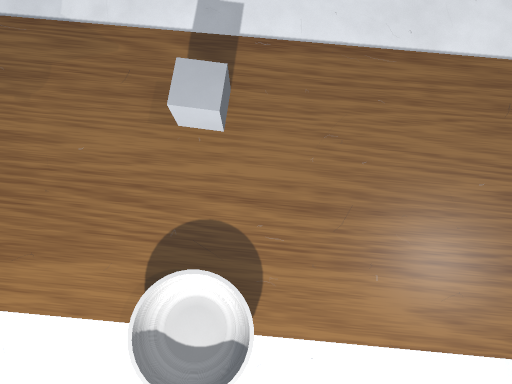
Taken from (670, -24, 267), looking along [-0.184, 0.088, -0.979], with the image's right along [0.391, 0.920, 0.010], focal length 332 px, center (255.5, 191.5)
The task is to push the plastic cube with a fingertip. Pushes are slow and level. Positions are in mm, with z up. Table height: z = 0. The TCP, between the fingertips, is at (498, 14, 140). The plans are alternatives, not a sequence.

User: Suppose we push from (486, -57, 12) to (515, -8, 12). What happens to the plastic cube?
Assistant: It slides, and turns clockwise by about 30° (seen from above).

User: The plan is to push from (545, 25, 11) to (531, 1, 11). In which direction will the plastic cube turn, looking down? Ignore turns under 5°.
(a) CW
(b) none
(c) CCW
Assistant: c

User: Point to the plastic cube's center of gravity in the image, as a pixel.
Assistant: (201, 96)

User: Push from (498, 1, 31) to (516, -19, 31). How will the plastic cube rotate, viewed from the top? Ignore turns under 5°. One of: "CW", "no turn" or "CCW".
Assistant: CCW

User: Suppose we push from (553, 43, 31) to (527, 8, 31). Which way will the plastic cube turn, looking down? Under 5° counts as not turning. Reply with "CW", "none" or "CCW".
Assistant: CCW

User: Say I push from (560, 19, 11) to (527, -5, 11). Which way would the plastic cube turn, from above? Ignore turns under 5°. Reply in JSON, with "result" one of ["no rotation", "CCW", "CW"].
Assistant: {"result": "CCW"}
